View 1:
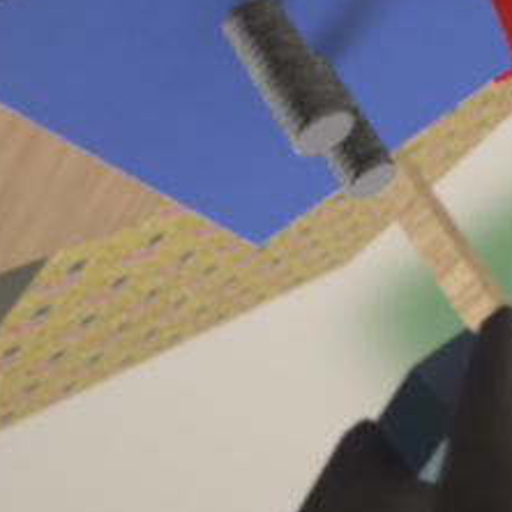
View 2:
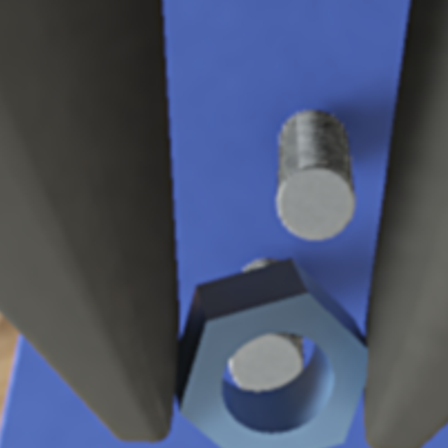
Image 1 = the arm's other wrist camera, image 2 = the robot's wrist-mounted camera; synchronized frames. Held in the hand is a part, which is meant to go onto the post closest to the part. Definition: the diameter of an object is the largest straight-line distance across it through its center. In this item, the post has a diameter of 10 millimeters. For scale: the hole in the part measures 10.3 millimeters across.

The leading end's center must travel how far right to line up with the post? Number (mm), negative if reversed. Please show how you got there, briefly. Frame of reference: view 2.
Leading end at [262, 343], post at [316, 204]
Gap along the axis ≈ 36.2 mm
Pushed straight on, it lands at [269, 211]
Its miss has a component of 46.5 px left
Scale that way ≈ 8.14 px/mm
Offset = 46.5 / 8.14 = 5.7 mm
Final answer: 5.7

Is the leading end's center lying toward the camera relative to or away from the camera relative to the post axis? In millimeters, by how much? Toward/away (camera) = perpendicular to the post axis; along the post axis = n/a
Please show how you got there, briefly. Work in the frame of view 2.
View 2: leading end at [262, 343], post at [316, 204]
View 1: leading end at [430, 378], post at [324, 134]
Let g be the gap along the axis, d the offset away from view 2's camera, and s the offset to the right in view 2
s ≈ -5.7 mm
In view 2 it looks 13.1 mm out along the axis: 0.34 g + 0.94 d + 0.05 s = 13.1
In view 1 it looks 33.2 mm out along the axis: 0.88 g + 0.45 d - 0.18 s = 33.2
Solving: g = 35.9 mm, d = 1.2 mm
Final answer: away, 1.2 mm

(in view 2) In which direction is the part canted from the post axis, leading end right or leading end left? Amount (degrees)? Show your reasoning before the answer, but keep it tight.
Leading end at [262, 343]
10 mm back along its center line: [280, 392]
If it were straight, that would be at [259, 393]
The difference has a component of 21.1 px right
At about 11.16 px/mm, that's 21.1 / 11.16 = 1.9 mm
Its tail end leans asin(1.9 / 10) = 11° that way, so its leading end points left
Final answer: left, 11 degrees

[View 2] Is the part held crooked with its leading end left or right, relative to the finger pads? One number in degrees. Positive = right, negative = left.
-11
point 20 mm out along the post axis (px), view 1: [394, 246]
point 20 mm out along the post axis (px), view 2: [318, 268]
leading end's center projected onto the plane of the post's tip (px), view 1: [301, 161]
